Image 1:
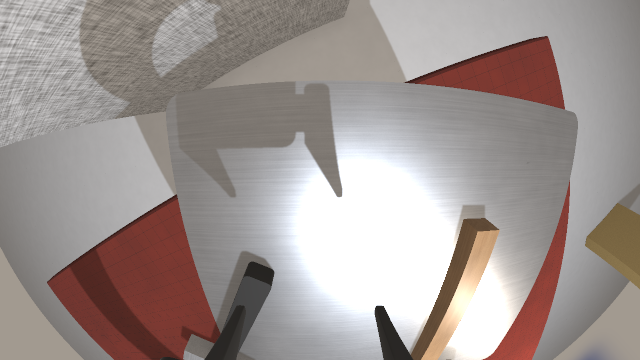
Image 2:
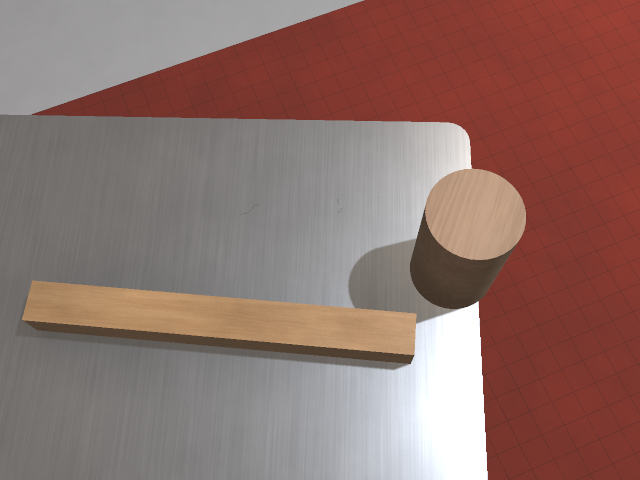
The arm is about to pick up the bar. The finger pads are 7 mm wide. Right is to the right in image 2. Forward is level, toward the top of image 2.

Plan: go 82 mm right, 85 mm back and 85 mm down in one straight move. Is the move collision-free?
No
